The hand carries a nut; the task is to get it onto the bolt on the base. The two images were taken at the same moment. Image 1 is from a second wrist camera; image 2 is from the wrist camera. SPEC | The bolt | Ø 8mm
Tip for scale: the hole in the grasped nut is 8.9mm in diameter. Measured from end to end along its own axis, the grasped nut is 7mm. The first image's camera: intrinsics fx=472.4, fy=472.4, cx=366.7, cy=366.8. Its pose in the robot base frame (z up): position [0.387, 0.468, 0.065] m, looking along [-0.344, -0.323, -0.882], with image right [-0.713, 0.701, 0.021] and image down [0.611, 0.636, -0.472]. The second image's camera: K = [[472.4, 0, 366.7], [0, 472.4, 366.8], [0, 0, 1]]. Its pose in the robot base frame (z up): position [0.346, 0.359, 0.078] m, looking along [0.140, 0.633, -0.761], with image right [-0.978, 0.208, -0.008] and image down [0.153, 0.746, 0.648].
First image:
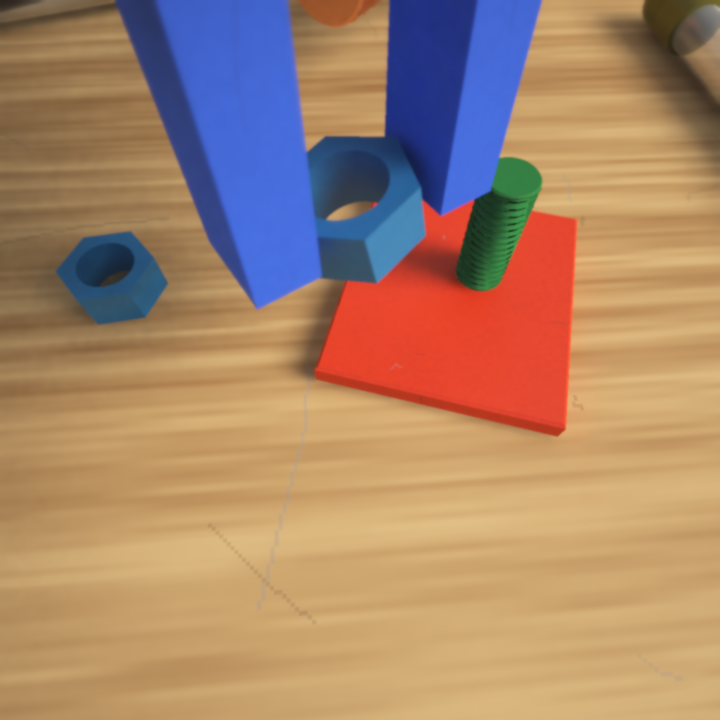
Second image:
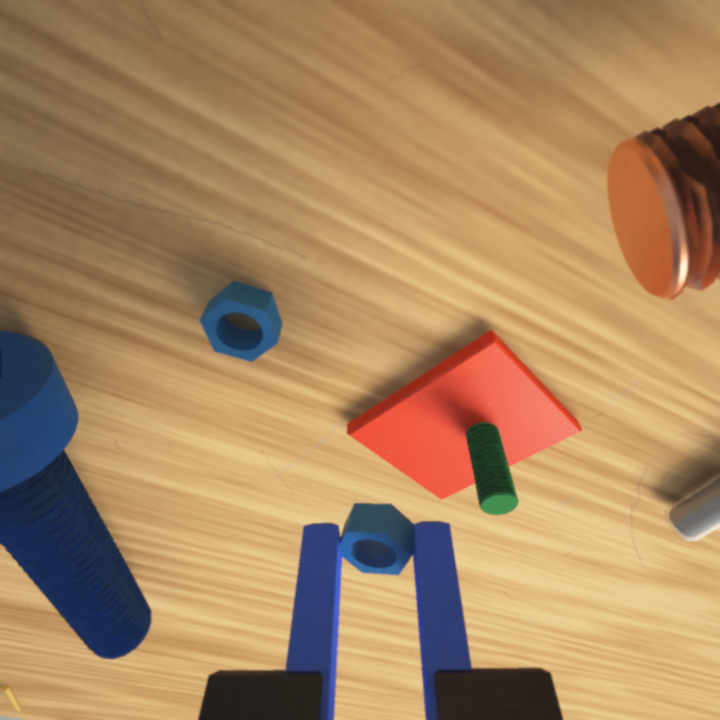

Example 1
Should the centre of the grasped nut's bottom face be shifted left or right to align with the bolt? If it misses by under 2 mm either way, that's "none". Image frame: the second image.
Right

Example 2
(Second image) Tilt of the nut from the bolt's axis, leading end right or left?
Right

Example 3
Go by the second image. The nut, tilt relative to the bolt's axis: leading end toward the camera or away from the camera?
Away
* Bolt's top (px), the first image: (513, 175)
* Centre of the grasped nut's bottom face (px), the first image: (358, 233)
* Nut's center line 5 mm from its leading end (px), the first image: (347, 198)
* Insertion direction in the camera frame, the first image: [-0.02, 0.47, 0.88]
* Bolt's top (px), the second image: (499, 505)
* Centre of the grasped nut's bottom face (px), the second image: (379, 523)
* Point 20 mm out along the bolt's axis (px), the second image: (523, 607)
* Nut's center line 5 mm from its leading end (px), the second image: (375, 545)
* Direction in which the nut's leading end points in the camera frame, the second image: [0.20, -0.58, 0.79]
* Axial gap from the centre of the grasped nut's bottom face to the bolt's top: 0.4 cm
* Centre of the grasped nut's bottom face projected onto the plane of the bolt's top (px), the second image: (379, 507)
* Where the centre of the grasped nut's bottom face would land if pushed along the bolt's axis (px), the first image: (357, 256)

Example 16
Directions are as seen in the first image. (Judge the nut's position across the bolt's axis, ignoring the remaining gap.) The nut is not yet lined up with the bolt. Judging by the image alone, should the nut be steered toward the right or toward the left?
Toward the right
